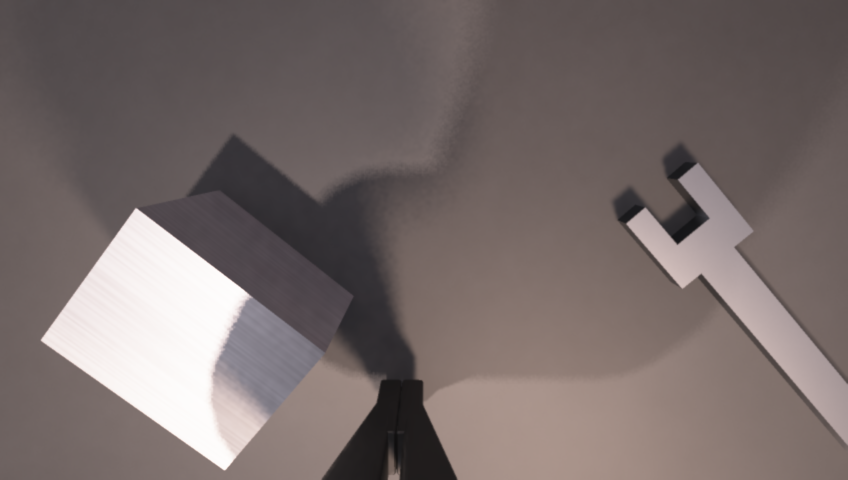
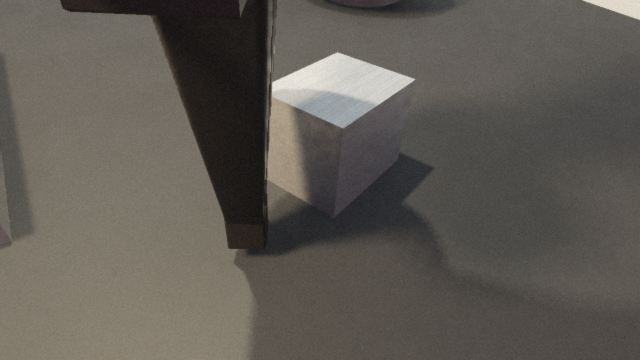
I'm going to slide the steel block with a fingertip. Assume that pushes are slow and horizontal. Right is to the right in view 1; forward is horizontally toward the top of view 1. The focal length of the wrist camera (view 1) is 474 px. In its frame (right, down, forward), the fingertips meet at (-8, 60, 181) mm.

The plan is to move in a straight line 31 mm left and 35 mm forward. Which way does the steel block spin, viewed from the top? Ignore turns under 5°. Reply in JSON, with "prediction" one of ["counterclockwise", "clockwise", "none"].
{"prediction": "counterclockwise"}

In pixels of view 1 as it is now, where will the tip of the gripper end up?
(316, 309)

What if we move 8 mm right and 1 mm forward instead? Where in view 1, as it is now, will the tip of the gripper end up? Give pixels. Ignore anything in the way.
(421, 395)
